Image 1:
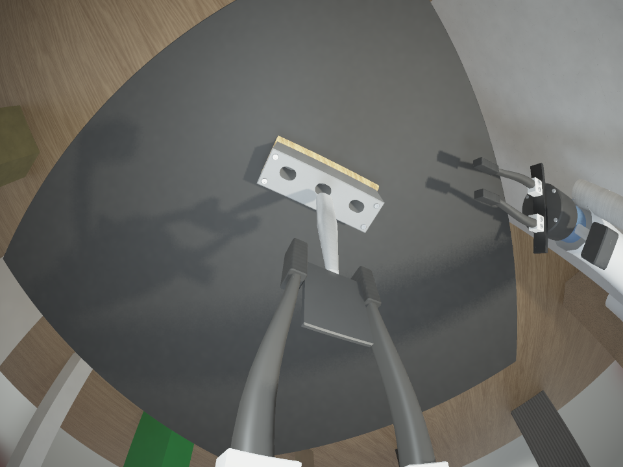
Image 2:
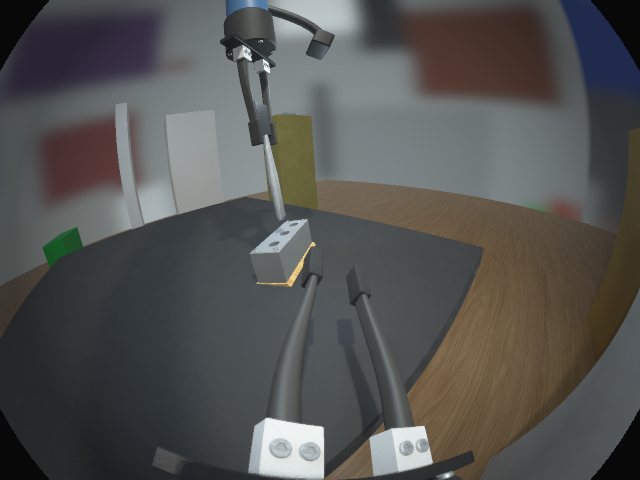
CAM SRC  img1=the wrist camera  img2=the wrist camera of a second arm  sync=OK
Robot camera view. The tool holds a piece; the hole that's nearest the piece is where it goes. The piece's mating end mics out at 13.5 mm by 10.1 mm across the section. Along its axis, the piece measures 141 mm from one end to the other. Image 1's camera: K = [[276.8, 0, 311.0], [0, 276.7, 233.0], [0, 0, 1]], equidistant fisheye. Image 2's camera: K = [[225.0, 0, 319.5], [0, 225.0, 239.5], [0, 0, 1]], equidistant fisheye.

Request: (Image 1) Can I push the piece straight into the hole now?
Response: Yes. It's lined up and straight, so push it straight in.
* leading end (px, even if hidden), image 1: [324, 197]
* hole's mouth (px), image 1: [323, 190]
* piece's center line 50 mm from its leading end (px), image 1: [327, 225]
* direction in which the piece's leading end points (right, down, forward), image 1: [0.00, -0.47, 0.88]
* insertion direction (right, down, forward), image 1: [0.00, -0.47, 0.88]
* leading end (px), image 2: [281, 219]
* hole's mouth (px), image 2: [284, 233]
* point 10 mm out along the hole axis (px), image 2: [283, 225]
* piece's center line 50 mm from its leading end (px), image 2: [273, 178]
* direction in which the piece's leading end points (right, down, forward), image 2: [0.16, 0.93, 0.34]
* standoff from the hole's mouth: 17.9 mm
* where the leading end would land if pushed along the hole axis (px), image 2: [284, 233]
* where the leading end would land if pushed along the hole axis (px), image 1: [323, 190]
